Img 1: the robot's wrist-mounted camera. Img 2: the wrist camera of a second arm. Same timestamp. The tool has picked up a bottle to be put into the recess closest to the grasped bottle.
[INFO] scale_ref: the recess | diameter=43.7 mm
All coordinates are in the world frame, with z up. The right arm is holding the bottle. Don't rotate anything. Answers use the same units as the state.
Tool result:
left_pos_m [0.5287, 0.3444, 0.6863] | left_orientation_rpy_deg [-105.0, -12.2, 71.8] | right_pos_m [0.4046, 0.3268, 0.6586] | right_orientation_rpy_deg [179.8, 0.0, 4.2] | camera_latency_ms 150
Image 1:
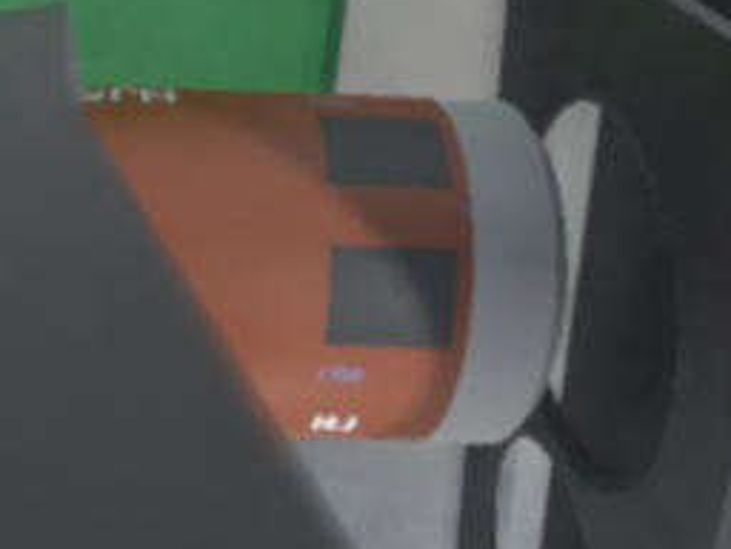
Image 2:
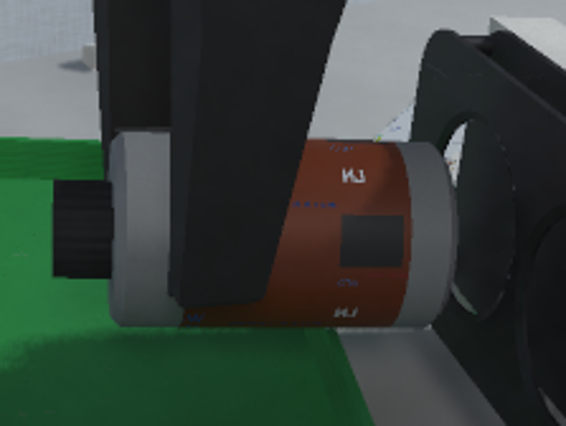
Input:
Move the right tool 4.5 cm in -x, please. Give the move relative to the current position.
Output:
[-0.0450, 0.0000, 0.0000]
